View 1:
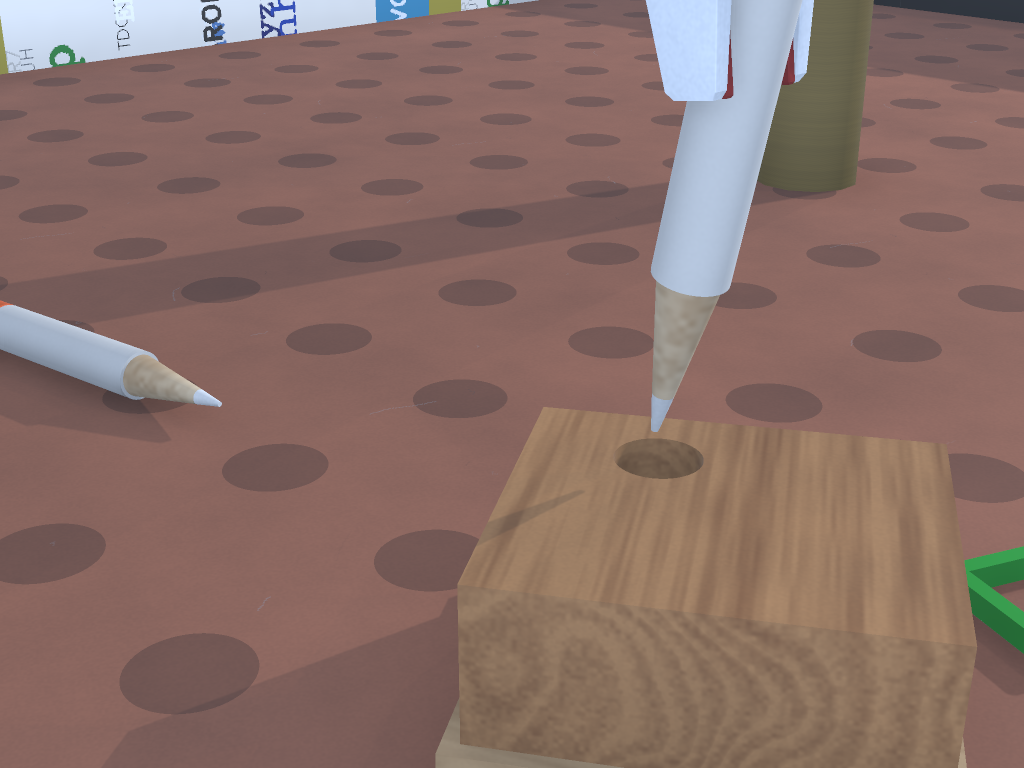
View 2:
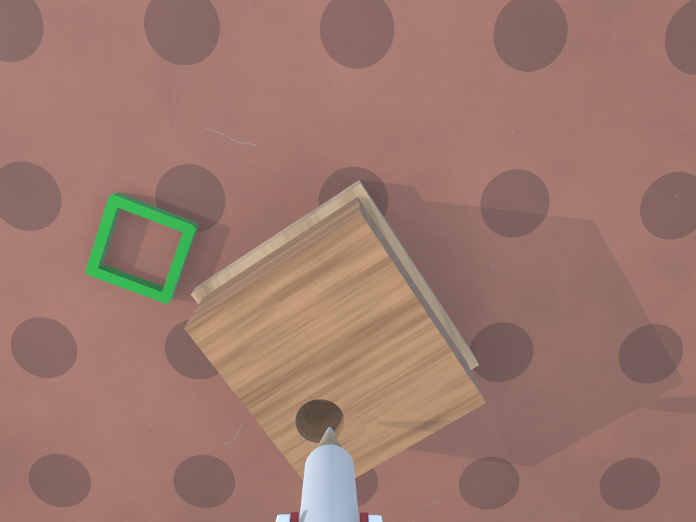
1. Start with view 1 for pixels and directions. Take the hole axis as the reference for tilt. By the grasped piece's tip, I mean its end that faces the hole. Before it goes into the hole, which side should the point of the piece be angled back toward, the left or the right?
It should be angled back toward the right.
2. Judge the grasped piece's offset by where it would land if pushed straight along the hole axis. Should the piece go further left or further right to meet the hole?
right
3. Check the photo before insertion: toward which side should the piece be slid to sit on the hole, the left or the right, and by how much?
The right, 0.9 mm
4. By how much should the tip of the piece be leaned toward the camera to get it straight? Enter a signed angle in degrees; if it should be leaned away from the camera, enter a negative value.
7.8°
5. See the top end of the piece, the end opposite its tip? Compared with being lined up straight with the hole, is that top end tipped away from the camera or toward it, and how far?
Toward the camera, 7.8 degrees.
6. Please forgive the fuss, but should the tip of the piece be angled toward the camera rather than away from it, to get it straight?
Yes
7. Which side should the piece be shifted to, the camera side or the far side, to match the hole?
The far side, 3.4 mm.
